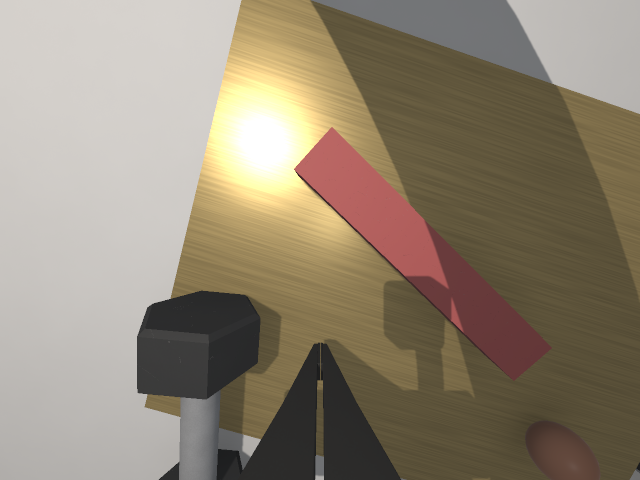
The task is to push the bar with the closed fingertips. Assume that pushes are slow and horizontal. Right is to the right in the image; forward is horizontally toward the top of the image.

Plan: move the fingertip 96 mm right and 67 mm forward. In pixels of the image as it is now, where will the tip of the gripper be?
(466, 254)

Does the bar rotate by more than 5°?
Yes
